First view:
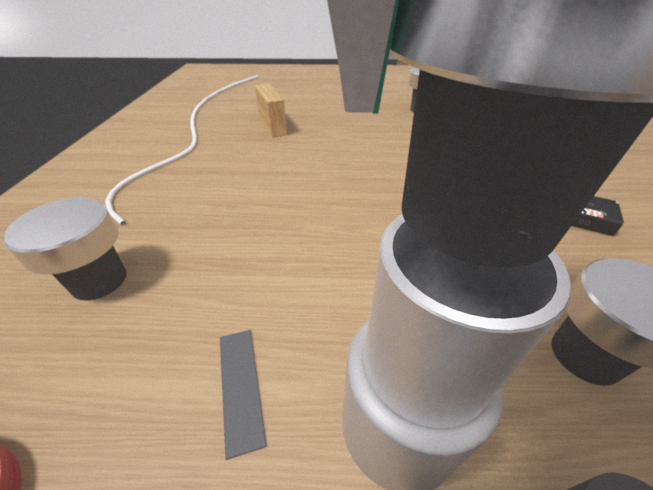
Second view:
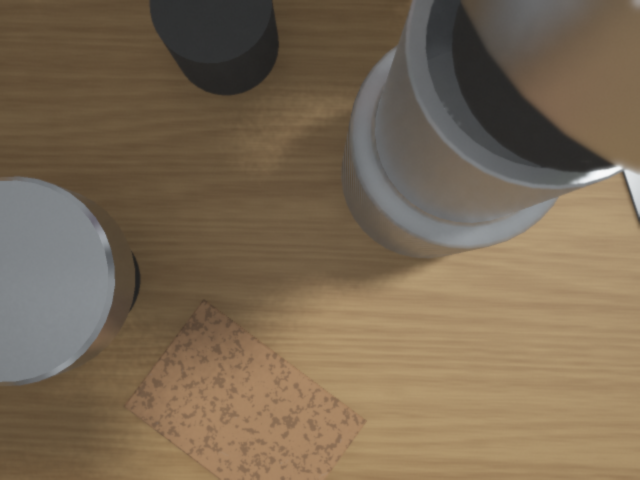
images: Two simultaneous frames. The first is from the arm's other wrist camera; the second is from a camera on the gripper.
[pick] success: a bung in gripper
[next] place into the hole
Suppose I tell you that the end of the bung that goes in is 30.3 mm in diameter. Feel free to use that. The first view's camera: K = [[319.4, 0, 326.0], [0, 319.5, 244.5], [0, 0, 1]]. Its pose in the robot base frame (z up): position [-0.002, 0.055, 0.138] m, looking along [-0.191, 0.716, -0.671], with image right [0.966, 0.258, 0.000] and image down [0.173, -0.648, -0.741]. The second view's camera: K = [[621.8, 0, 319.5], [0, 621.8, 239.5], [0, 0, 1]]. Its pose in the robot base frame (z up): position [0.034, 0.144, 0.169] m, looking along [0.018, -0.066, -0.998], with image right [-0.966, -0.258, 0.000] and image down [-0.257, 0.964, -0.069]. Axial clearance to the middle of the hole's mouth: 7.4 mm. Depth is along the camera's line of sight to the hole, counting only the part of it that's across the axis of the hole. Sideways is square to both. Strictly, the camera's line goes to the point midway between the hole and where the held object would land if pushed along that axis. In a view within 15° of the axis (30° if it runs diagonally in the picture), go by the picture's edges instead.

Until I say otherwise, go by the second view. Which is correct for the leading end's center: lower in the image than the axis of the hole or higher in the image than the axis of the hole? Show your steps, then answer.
Leading end at [577, 47], hole at [550, 44]
Gap along the axis ≈ 7.4 mm
Pushed straight in, it lands at [553, 70]
Its miss has a component of 25.6 px toward the bottom of the picture
Scale that way ≈ 7.87 px/mm
Offset = 25.6 / 7.87 = 3.3 mm
Answer: lower
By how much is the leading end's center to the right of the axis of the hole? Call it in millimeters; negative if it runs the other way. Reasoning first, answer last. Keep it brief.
Leading end at [577, 47], hole at [550, 44]
Gap along the axis ≈ 7.4 mm
Pushed straight in, it lands at [553, 70]
Its miss has a component of 1.6 px right
Scale that way ≈ 8.05 px/mm
Offset = 1.6 / 8.05 = 0.2 mm
Answer: 0.2
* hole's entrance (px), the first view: [470, 254]
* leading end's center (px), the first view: [475, 214]
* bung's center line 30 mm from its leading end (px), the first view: [546, 31]
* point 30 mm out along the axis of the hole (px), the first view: [535, 98]
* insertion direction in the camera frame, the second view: [0.00, 0.07, 1.00]
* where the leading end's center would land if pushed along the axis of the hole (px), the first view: [464, 243]
